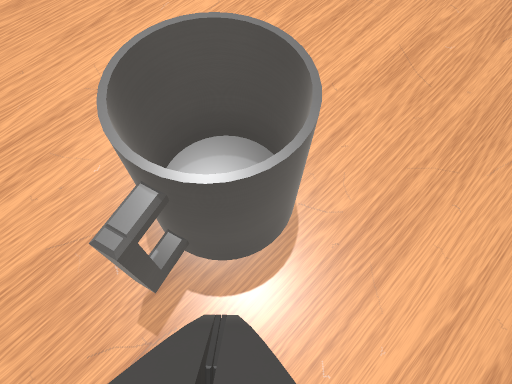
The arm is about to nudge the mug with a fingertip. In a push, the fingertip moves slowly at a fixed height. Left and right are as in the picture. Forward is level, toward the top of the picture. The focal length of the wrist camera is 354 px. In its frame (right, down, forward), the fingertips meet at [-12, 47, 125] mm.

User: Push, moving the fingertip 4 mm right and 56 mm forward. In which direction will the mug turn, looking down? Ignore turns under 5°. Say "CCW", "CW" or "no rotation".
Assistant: CCW

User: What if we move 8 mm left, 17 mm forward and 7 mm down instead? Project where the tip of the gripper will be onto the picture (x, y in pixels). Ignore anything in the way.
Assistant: [204, 280]

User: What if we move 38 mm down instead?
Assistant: [227, 333]
